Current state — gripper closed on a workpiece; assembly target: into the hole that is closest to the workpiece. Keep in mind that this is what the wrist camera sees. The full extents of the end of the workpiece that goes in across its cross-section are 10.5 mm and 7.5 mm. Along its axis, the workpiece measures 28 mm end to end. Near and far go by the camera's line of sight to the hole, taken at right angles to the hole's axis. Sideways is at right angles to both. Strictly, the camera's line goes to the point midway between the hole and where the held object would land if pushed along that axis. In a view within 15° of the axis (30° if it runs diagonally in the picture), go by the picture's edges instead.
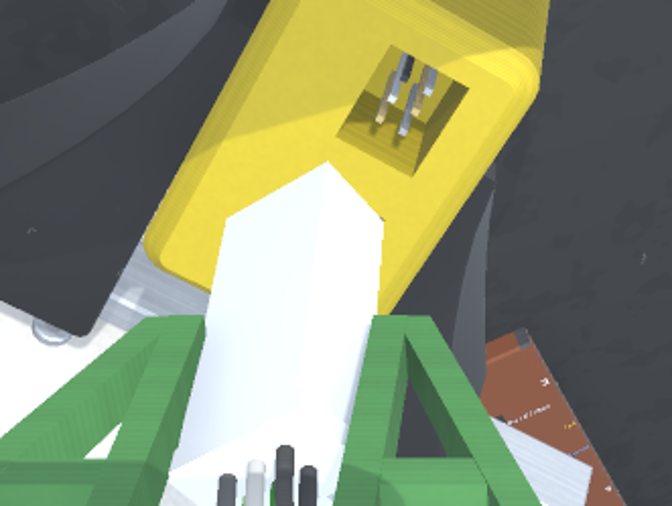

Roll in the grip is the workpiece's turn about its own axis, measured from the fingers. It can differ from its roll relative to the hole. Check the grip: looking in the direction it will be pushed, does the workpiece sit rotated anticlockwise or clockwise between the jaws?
It sits rotated anticlockwise between the jaws.

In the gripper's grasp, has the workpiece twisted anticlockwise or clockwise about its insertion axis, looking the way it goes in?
Anticlockwise

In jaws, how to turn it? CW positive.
+32°

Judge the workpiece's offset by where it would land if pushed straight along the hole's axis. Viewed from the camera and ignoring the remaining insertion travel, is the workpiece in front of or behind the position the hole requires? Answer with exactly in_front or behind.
behind

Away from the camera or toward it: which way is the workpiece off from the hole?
away

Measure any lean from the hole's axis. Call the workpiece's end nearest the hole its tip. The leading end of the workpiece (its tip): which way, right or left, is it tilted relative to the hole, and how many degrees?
Left, 7°

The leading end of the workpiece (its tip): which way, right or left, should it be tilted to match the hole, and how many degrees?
Right, 7°

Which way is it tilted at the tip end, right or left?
left

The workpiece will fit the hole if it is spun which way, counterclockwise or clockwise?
counterclockwise

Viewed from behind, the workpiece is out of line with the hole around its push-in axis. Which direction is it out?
Clockwise

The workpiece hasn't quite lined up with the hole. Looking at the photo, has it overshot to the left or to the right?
It has overshot to the left.

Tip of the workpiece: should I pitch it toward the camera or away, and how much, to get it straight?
Away, 5°

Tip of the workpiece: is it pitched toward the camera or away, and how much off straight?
Toward, 5°
